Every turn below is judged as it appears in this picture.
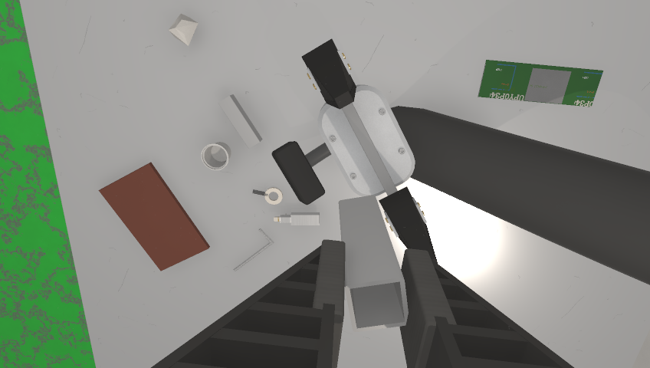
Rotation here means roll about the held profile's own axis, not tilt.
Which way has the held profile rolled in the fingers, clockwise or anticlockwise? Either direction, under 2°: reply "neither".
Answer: Anticlockwise

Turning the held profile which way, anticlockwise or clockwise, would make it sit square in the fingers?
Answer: Clockwise
